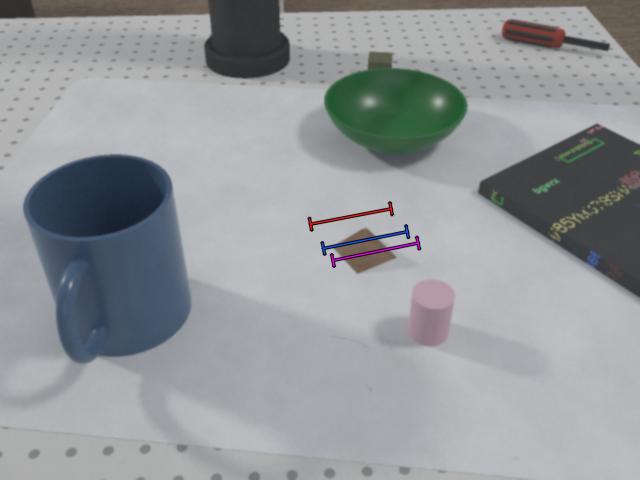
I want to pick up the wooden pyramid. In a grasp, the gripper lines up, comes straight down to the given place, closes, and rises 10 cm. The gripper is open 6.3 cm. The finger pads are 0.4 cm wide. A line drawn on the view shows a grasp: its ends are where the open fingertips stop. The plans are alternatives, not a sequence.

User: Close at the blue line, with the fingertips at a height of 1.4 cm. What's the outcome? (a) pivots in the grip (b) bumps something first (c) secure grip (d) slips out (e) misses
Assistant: d

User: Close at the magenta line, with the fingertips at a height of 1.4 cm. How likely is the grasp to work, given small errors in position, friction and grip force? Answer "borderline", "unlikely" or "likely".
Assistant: unlikely
